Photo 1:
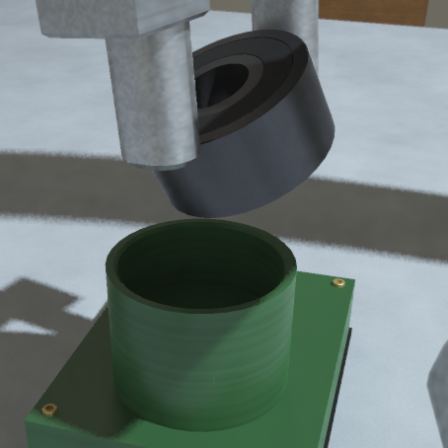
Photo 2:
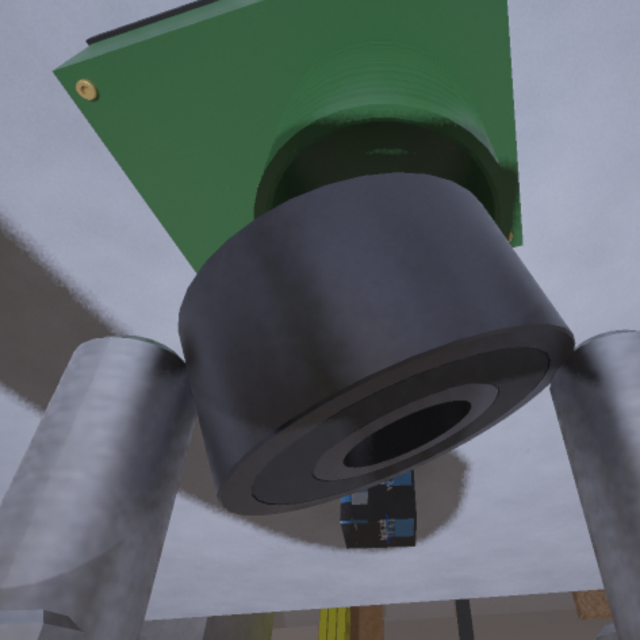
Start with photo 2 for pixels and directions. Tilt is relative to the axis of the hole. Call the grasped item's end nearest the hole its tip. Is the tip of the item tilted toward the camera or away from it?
toward

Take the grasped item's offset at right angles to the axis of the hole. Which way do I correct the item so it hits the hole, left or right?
right

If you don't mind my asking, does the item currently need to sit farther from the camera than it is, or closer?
farther

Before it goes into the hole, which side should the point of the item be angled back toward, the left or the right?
It should be angled back toward the right.

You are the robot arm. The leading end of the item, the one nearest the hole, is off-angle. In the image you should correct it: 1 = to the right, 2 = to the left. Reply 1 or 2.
1
